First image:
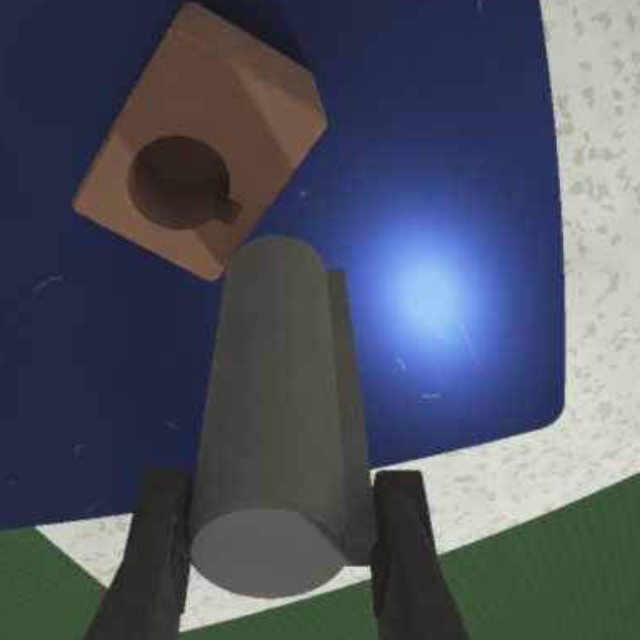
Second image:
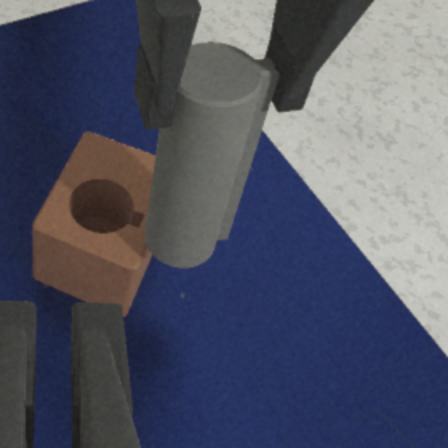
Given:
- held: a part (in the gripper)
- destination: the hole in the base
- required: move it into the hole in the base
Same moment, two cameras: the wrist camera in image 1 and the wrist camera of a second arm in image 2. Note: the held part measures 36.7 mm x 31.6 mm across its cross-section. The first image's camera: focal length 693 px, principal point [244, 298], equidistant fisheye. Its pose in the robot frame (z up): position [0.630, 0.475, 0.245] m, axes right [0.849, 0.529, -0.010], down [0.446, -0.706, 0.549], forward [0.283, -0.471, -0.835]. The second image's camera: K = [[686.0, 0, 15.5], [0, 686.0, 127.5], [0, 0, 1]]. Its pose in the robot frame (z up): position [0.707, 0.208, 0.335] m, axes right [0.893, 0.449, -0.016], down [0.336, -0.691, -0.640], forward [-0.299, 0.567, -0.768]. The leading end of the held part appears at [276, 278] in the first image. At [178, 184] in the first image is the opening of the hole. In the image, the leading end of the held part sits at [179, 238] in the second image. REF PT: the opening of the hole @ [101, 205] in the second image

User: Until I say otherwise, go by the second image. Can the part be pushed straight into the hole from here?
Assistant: No. Tilt the part's rear end 3° right, pivoting on its leading end. Twist it 33° clockwise, as seen from its rear end. Shift the part 3.85 cm left and 1.41 cm to the far side. Then push it straight in.
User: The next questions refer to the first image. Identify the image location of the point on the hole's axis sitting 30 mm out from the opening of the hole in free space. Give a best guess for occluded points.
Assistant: [167, 229]
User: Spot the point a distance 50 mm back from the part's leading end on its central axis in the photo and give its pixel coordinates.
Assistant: [273, 377]
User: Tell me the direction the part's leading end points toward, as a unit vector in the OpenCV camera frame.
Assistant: [0.05, -0.52, 0.85]
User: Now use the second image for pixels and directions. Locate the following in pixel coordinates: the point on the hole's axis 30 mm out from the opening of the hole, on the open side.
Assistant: [106, 168]
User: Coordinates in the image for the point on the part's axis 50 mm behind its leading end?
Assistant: [193, 171]
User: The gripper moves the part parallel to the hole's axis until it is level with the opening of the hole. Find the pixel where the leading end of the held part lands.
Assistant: [175, 249]
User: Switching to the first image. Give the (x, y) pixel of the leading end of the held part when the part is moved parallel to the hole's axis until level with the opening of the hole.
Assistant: [275, 262]
